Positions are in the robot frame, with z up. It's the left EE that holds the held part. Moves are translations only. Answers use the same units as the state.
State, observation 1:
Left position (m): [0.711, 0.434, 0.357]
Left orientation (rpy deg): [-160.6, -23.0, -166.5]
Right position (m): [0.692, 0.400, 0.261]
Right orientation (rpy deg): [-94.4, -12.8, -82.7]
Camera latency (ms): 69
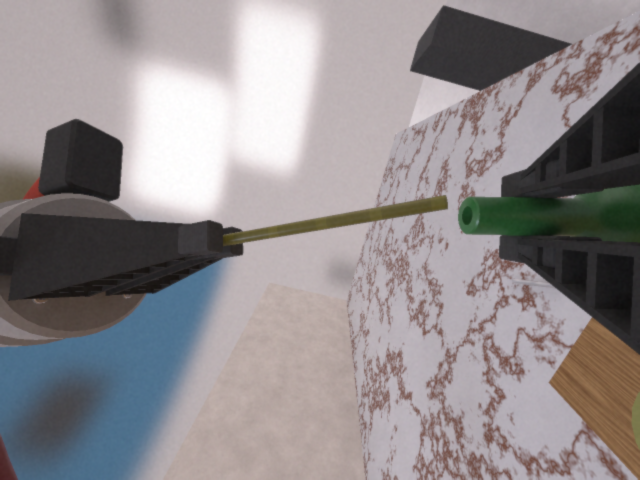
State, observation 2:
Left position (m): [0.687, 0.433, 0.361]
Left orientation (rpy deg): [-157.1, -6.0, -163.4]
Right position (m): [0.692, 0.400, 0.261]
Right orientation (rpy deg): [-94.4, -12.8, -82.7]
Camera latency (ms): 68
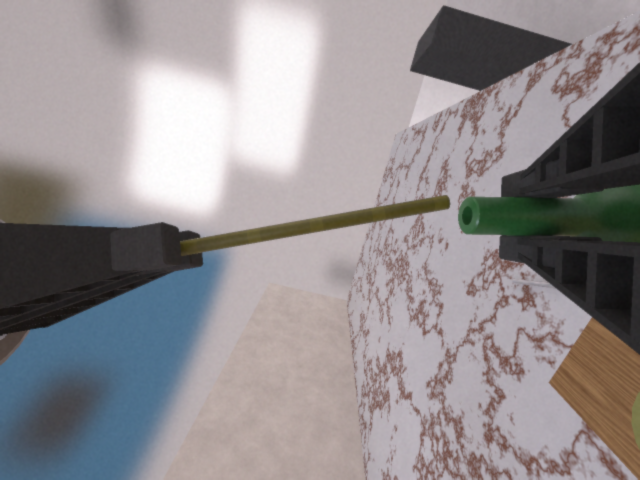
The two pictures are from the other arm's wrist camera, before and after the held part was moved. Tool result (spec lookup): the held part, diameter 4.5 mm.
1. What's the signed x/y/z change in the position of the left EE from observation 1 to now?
[-0.024, -0.001, 0.004]

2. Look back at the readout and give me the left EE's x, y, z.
[0.687, 0.433, 0.361]

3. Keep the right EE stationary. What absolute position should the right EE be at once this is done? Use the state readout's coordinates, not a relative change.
[0.692, 0.400, 0.261]
